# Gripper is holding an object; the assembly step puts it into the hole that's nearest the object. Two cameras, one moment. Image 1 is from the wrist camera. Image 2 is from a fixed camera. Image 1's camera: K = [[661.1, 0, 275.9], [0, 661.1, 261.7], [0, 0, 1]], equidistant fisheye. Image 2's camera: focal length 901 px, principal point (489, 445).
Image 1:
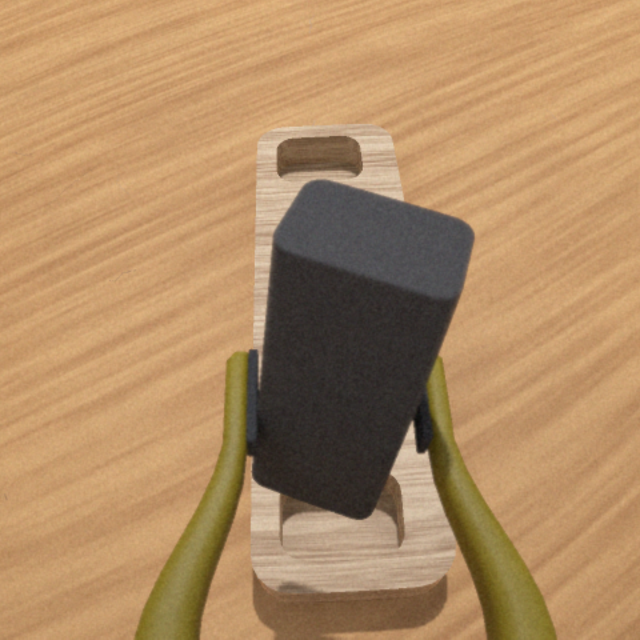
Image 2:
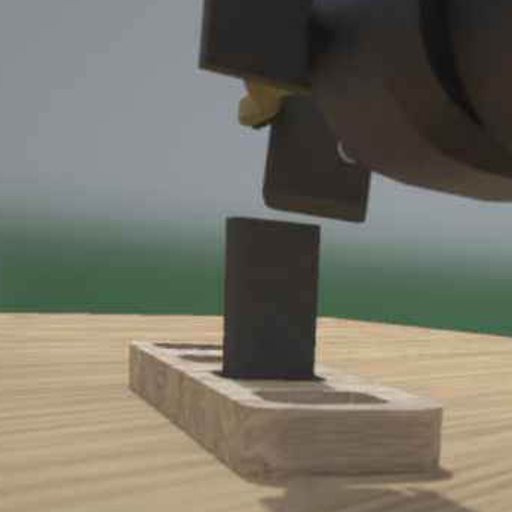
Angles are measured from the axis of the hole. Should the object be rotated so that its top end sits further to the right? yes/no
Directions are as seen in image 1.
no
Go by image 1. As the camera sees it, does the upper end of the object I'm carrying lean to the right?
Yes
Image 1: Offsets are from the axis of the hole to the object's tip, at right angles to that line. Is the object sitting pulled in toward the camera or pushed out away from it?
Pulled in toward the camera, 4.8 mm.
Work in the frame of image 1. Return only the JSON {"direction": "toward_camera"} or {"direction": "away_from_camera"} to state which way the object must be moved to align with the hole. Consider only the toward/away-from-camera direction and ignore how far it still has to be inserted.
{"direction": "away_from_camera"}
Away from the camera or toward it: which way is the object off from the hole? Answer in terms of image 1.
toward
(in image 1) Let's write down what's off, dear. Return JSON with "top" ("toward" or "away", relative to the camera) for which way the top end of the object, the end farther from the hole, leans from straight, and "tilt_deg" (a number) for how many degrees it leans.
{"top": "away", "tilt_deg": 9}
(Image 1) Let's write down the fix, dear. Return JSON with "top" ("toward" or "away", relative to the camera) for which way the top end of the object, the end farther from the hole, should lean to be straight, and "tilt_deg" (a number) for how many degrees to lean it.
{"top": "toward", "tilt_deg": 9}
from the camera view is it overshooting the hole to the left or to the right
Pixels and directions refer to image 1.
to the left
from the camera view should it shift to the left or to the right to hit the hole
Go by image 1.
to the right
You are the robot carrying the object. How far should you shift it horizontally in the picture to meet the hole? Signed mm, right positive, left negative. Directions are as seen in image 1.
+4.8 mm
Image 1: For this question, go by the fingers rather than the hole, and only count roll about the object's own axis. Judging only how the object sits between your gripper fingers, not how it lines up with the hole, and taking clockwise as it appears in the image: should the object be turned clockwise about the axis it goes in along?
No
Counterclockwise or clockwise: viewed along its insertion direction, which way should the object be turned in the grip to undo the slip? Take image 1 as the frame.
It should be turned counterclockwise in the grip.
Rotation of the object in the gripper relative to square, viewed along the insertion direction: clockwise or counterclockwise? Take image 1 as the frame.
Clockwise
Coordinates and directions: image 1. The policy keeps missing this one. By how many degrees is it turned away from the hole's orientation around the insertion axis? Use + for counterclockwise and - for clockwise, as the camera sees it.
-21°
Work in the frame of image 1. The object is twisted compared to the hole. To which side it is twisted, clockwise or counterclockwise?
Clockwise
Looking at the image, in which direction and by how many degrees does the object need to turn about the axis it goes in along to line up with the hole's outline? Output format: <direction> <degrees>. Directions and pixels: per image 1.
counterclockwise 21
